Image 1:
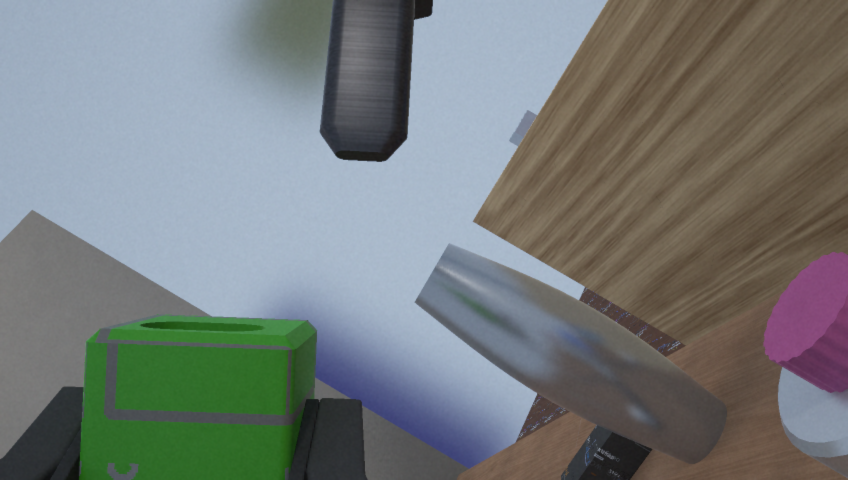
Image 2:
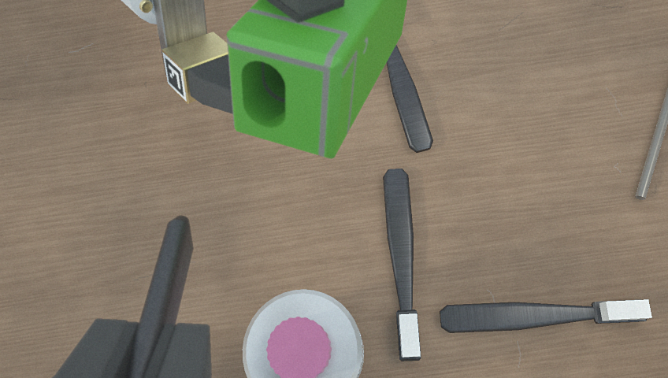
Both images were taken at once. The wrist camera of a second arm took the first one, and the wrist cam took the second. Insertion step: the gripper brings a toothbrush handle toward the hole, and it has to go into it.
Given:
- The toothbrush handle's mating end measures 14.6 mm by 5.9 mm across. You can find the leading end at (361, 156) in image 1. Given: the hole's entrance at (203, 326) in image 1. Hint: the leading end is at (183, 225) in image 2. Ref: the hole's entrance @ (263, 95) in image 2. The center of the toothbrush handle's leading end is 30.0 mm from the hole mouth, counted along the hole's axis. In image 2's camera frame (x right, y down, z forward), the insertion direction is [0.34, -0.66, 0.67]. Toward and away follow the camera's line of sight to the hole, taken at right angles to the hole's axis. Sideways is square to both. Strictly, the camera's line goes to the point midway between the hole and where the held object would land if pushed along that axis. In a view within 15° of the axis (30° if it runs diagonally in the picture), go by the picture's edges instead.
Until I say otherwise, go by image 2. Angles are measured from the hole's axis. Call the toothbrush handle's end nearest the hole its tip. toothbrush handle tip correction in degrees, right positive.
17
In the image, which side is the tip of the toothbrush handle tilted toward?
Left
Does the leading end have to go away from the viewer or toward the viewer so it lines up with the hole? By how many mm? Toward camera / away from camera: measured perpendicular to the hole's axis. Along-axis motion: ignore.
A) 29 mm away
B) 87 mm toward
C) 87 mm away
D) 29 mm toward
D
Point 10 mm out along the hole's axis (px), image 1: (206, 269)
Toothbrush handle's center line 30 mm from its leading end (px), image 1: (373, 4)
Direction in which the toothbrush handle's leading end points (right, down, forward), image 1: [-0.04, 0.94, -0.34]
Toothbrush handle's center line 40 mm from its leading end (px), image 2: (148, 360)
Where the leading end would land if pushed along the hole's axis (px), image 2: (233, 158)
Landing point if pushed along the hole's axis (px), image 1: (353, 339)
